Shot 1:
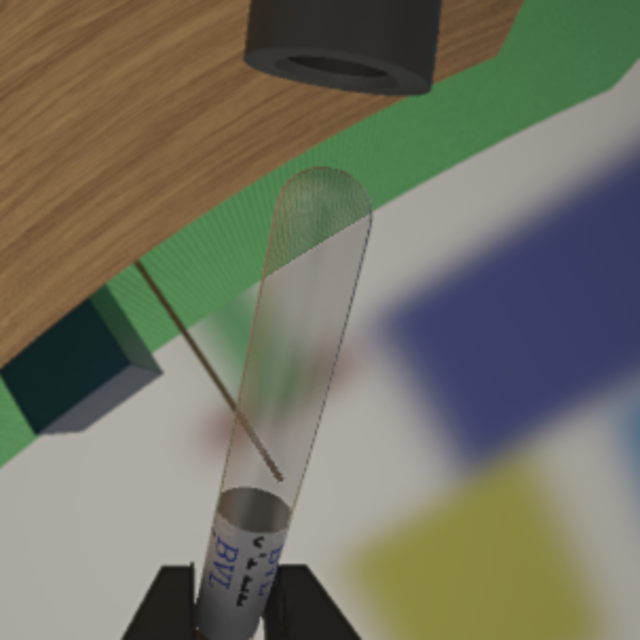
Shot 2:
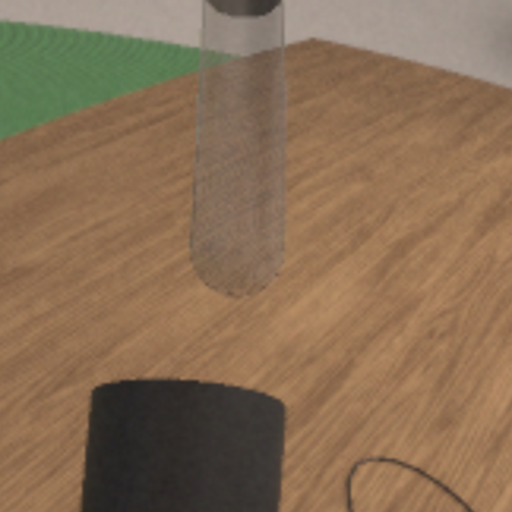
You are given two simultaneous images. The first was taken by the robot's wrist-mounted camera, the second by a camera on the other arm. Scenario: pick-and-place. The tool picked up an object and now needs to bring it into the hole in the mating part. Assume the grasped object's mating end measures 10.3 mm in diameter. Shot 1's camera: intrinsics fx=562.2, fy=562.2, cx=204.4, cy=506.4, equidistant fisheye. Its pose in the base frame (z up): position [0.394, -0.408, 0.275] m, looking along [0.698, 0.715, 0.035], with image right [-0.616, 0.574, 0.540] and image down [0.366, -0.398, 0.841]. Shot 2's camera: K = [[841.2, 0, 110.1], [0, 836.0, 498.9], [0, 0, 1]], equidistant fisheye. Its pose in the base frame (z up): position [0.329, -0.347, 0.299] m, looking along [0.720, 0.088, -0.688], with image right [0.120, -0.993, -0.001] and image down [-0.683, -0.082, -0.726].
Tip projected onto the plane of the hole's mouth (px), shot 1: (348, 65)
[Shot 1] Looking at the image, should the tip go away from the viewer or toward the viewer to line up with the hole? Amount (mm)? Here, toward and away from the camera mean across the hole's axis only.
5 mm away
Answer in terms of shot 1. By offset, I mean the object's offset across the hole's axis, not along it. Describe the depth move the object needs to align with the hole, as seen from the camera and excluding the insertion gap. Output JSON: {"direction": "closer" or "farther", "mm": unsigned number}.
{"direction": "farther", "mm": 5}
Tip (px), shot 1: (333, 168)
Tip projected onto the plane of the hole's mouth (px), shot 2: (229, 399)
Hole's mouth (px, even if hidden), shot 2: (188, 402)
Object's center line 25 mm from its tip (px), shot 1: (286, 380)
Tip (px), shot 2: (235, 292)
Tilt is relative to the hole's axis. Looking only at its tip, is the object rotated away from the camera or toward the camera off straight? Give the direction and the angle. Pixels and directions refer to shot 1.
Toward the camera, 2°
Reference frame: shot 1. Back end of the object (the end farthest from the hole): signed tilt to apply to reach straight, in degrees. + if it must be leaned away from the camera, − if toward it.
-2°
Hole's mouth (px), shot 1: (337, 73)
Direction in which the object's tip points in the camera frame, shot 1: [0.15, -0.80, -0.58]
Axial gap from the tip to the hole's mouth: 12 mm
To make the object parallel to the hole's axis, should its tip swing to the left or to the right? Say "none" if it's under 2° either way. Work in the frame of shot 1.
Left
